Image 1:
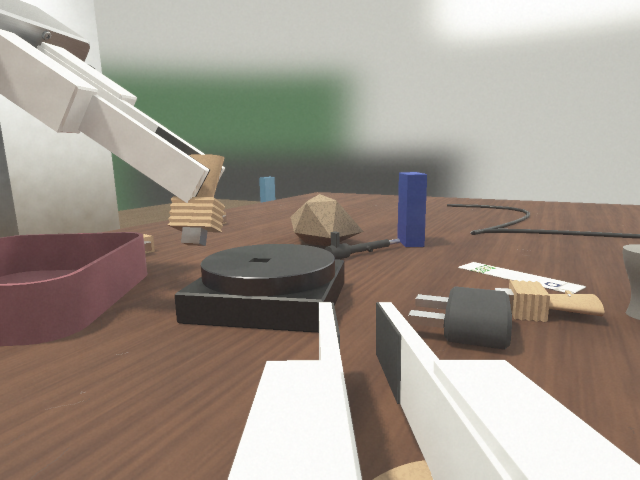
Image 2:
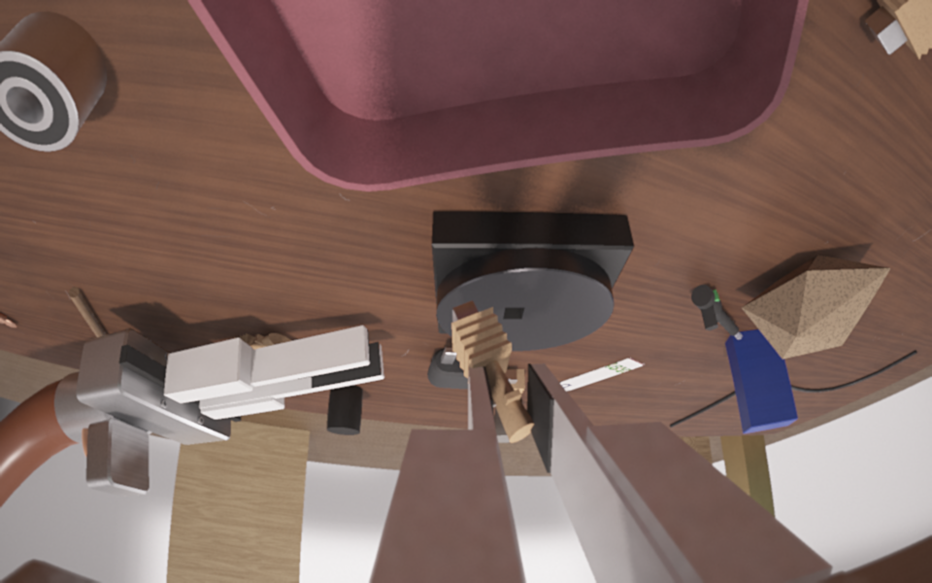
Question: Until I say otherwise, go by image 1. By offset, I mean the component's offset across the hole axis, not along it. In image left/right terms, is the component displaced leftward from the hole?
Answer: Yes
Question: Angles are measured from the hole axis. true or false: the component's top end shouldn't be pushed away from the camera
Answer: true
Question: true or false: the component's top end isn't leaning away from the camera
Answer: false
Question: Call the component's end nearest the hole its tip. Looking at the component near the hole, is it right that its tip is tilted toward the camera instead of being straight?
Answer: Yes
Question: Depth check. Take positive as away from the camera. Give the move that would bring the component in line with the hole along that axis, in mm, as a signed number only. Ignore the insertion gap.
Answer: +8.0
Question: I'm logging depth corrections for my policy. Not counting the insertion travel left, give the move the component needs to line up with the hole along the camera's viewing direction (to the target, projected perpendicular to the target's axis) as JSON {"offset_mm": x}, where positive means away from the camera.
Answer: {"offset_mm": 8.0}
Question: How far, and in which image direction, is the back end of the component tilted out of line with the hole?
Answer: 9° to the right
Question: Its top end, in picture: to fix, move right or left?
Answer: left
